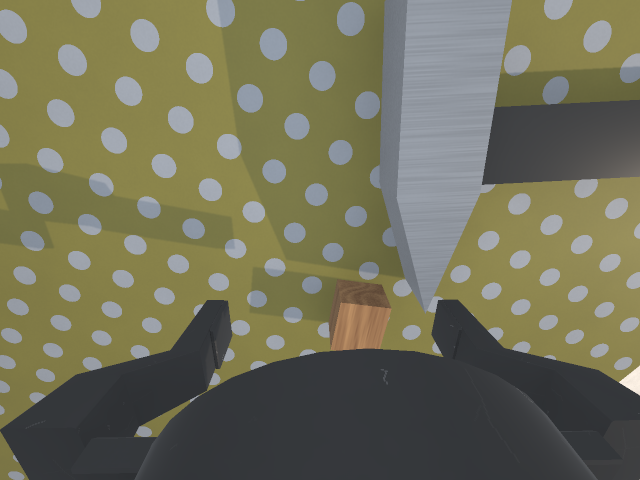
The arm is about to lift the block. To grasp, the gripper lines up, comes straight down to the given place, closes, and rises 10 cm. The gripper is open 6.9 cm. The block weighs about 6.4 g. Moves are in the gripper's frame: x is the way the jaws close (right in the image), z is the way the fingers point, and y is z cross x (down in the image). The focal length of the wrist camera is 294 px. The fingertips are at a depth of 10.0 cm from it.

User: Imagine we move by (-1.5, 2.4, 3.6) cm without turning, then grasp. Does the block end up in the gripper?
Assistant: No.
